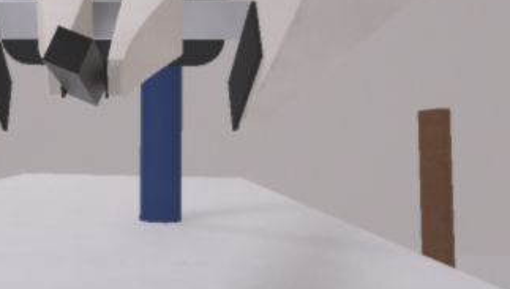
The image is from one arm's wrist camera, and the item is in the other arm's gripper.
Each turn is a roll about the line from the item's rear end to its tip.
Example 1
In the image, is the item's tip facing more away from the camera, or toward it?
toward

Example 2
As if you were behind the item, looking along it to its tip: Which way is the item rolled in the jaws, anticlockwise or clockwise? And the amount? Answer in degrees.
22.0° anticlockwise
